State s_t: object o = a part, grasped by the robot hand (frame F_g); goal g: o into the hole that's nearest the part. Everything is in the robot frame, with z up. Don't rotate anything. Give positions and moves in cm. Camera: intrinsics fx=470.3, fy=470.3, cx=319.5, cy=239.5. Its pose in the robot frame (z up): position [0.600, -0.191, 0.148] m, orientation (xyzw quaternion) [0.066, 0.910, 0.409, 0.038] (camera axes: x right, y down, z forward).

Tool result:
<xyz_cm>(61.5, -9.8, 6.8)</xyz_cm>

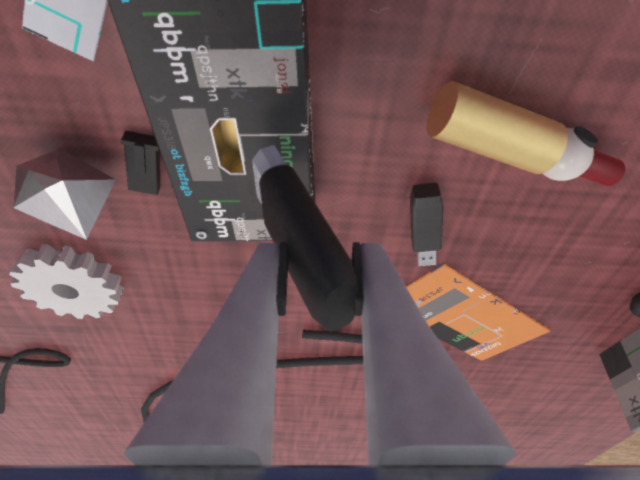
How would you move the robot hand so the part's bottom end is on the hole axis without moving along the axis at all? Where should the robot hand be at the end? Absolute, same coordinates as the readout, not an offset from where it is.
(62.8, -10.0, 6.8)

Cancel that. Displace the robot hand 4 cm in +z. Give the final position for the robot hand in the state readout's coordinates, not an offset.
(61.5, -9.8, 10.8)
